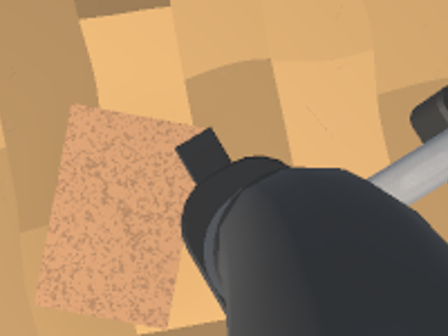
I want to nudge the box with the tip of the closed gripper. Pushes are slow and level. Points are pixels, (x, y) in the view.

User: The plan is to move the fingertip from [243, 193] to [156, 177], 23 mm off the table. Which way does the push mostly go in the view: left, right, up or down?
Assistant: left

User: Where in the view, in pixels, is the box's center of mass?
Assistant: [125, 220]

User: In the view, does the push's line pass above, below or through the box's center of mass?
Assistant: Above it

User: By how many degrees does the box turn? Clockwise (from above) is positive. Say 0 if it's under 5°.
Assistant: -32
